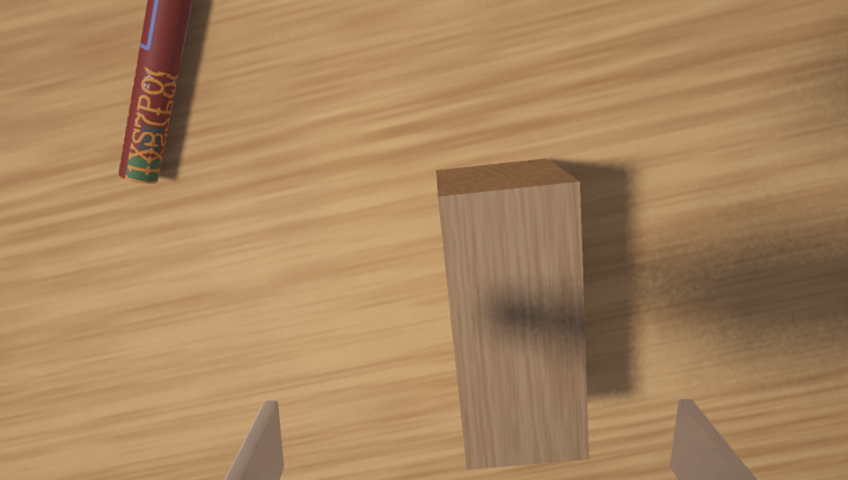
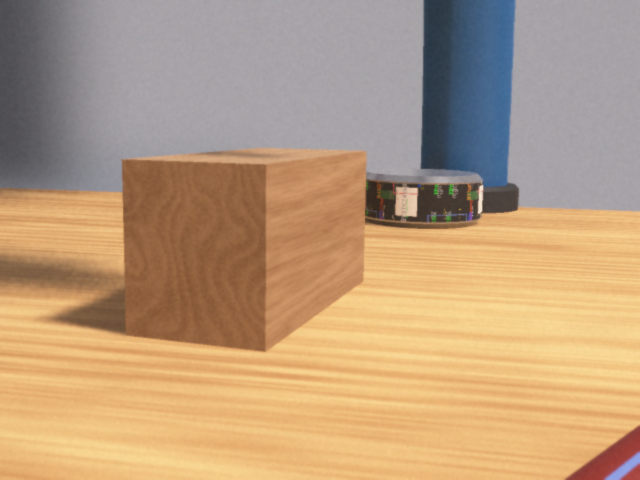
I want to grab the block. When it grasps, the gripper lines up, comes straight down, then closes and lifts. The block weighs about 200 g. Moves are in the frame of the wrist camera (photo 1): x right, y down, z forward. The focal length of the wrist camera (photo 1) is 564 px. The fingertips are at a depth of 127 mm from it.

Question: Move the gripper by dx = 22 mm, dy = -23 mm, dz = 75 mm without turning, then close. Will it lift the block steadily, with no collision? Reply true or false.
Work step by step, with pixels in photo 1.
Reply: Open fingertips: (396, 299) and (641, 297)
Their height above the table: 64 mm
Way in: clear.
Between the pads: nothing. They close 6 mm short of it.
Answer: false
